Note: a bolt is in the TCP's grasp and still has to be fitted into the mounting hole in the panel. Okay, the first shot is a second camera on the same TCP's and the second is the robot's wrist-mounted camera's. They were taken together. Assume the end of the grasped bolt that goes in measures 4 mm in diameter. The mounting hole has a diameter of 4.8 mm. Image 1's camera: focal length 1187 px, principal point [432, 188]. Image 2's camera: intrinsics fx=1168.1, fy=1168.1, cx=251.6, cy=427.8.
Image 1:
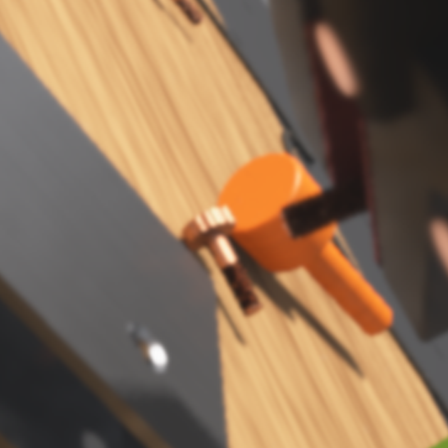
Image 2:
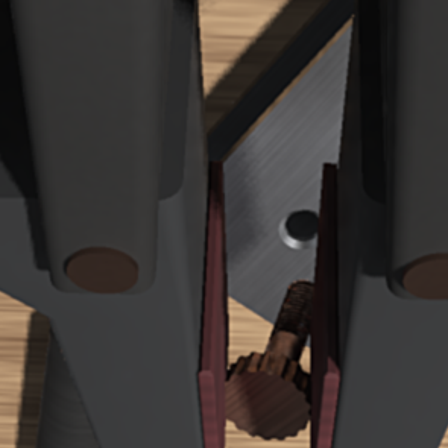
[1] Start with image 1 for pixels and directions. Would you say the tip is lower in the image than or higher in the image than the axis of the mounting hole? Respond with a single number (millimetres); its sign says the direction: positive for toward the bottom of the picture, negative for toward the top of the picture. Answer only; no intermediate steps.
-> -2.7

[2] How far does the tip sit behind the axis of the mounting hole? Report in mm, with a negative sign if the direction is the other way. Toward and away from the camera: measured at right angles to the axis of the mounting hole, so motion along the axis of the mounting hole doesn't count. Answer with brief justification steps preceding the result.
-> Image 1: tip at [288, 223], mounting hole at [147, 346]
Image 2: tip at [304, 292], mounting hole at [303, 229]
Let g be the gap along the axis, d the offset away from image 1's camera, and s the offset downward in image 1
s ≈ -2.7 mm
In image 1 it looks 18.2 mm out along the axis: 0.94 g + 0.33 d = 18.2
In image 2 it looks 7.0 mm out along the axis: 0.58 g + 0.75 d + 0.31 s = 7.0
Solving: g = 21.5 mm, d = -6.2 mm
=> -6.2

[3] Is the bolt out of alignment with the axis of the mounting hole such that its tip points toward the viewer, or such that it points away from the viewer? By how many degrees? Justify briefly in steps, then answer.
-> If it were straight, the bolt would be seen about 79° from end-on
It's seen about 74° from end-on
Its tail end leans 79 - 74 = 5° toward the viewer, so its tip points away from the viewer
=> Away, 5 degrees
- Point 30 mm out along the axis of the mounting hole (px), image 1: [378, 195]
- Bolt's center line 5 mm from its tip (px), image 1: [333, 205]
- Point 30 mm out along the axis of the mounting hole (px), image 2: [305, 390]
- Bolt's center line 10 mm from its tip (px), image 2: [284, 350]
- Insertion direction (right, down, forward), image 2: [0.02, -0.71, 0.70]
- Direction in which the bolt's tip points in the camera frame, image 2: [0.25, -0.68, 0.69]
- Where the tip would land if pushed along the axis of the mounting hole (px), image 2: [303, 184]
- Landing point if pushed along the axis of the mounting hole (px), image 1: [116, 336]

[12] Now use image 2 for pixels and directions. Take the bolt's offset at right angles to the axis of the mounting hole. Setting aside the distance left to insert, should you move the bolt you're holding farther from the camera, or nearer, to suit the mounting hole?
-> Farther
